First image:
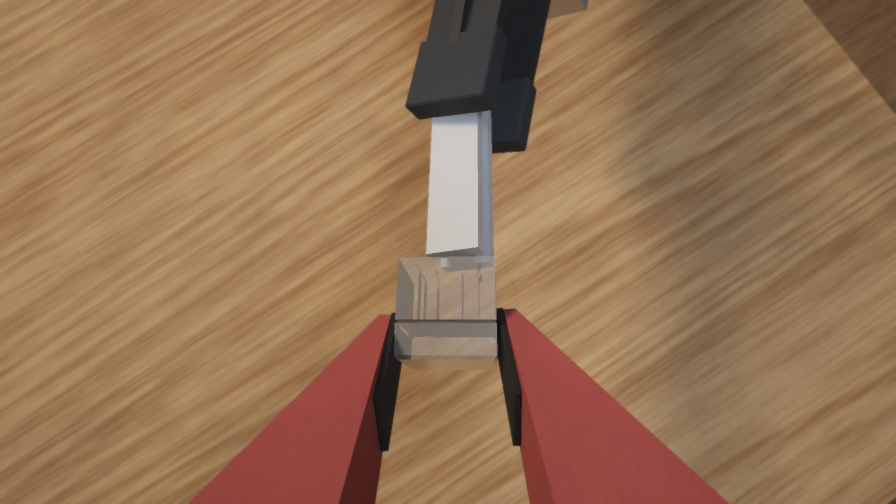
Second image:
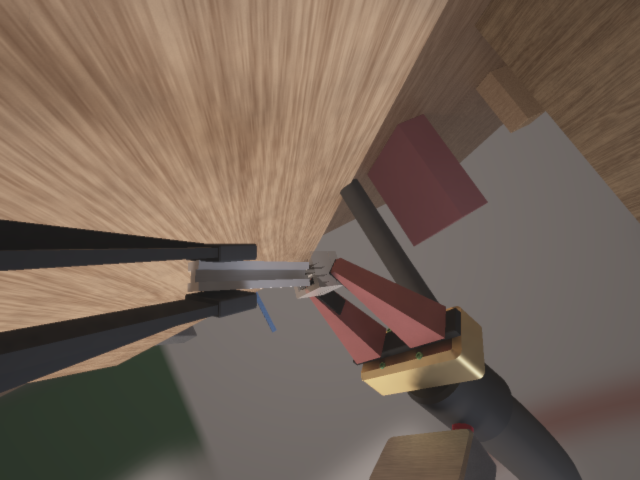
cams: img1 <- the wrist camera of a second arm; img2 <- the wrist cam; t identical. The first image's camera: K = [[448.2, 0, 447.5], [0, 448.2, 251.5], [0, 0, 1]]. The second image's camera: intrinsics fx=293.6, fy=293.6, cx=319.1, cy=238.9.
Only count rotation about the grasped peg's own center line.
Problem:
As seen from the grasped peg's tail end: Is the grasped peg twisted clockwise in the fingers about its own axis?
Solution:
no

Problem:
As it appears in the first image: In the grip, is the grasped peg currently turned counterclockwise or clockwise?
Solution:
clockwise

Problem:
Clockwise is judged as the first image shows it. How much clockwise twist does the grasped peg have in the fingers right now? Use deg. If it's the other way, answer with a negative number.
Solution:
9

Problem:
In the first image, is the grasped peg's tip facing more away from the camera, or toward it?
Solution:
toward

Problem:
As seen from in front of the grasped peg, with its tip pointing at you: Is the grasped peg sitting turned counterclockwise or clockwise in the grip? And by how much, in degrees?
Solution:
clockwise, 9 degrees
